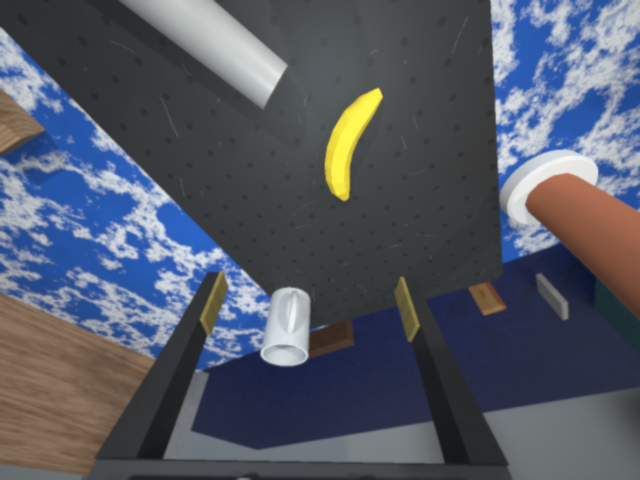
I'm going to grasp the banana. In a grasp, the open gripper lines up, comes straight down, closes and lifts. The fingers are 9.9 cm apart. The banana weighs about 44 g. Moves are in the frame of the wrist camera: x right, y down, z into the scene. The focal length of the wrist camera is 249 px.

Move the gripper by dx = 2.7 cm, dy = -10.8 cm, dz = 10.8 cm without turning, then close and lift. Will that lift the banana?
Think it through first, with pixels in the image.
Open fingertips: [293, 155] and [391, 159]
Their height above the table: 2.7 cm
Way in: clear.
Between the pads: nothing. They close 0.3 cm short of it.
Answer: No
